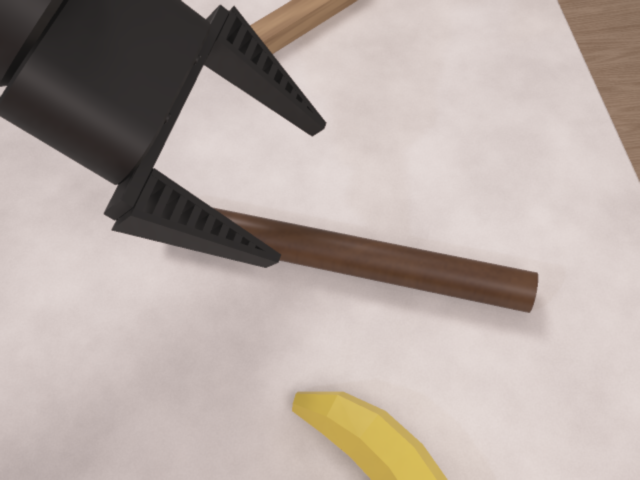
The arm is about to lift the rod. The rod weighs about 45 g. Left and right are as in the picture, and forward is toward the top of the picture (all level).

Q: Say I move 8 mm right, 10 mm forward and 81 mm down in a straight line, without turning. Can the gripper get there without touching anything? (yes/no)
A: no
